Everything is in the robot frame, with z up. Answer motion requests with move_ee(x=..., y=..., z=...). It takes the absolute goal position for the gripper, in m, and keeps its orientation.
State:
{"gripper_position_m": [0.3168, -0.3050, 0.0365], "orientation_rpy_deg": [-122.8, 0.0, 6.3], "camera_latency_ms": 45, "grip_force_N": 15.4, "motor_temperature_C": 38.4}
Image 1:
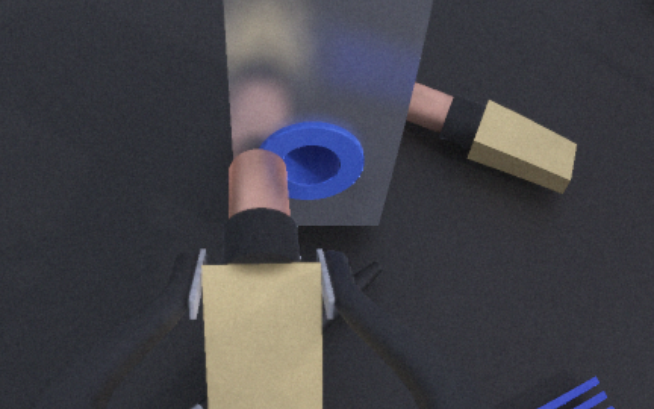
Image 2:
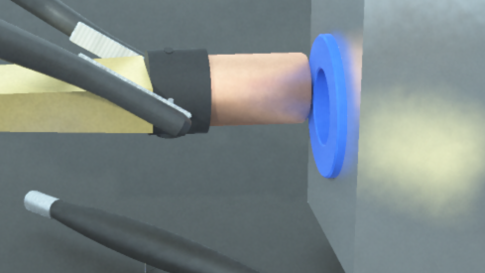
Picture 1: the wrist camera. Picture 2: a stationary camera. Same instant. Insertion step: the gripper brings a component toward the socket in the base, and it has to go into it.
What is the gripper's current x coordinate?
0.3168
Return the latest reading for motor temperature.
38.4 C
